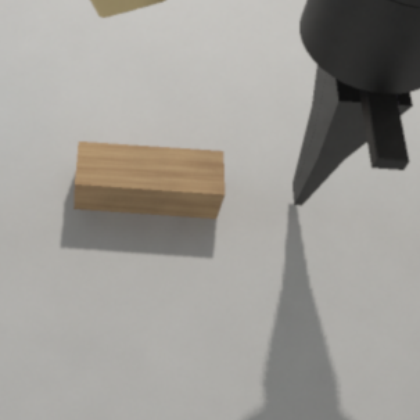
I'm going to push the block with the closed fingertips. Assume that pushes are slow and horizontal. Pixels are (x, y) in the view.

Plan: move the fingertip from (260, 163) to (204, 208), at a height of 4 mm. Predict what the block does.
It slides, and turns clockwise by about 10° (seen from above).
